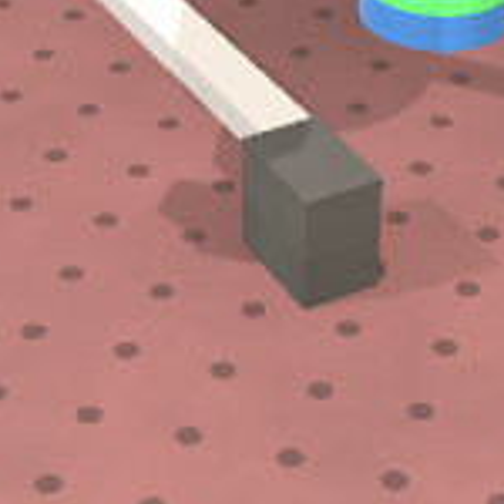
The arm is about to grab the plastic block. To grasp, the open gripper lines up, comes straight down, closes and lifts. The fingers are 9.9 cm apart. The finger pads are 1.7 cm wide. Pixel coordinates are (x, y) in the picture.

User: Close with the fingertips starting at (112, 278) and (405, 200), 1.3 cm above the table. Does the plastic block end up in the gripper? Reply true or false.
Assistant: true
